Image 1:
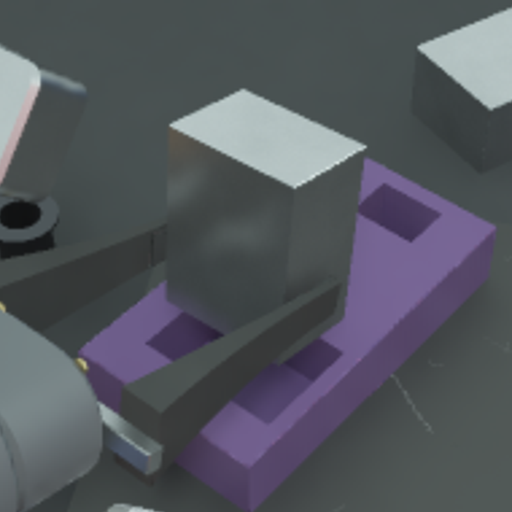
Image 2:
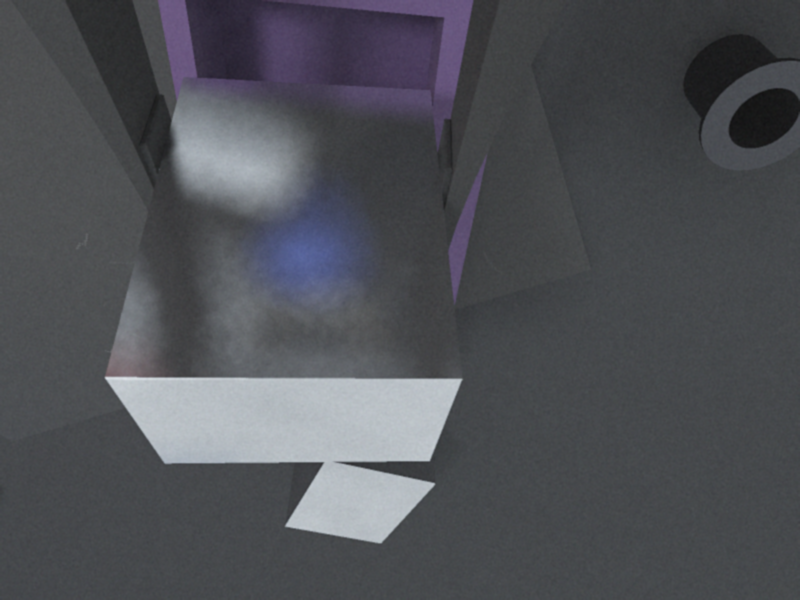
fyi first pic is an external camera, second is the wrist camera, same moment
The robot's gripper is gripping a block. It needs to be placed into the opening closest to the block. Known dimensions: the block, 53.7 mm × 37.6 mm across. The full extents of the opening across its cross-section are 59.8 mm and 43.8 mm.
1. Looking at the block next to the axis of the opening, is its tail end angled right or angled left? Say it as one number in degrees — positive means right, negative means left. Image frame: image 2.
6

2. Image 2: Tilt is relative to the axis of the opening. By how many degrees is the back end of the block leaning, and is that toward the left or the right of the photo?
6°, toward the right.

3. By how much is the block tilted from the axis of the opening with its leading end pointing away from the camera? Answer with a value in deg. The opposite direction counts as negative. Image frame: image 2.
-10

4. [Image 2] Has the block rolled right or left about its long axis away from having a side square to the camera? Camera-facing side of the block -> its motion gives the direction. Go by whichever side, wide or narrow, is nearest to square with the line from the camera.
Left

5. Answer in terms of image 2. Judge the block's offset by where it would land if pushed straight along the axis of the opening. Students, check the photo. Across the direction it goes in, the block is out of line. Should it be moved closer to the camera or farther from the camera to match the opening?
Closer

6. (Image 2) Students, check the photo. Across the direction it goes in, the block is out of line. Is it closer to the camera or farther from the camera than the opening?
Farther
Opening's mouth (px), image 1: (244, 348)
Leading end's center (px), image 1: (254, 310)
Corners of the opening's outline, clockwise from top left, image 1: (145, 343), (223, 278), (344, 352), (268, 425)
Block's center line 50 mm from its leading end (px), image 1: (263, 192)
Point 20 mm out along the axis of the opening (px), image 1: (243, 311)
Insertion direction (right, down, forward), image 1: [-0.03, 0.65, 0.76]
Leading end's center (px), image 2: (312, 149)
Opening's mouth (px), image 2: (316, 95)
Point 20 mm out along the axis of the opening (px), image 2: (307, 135)
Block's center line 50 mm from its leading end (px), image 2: (301, 321)
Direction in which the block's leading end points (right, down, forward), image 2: [-0.04, -0.83, 0.56]
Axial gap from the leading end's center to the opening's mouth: 15.3 mm
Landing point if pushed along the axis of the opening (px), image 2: (318, 118)
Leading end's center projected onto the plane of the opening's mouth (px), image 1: (255, 337)
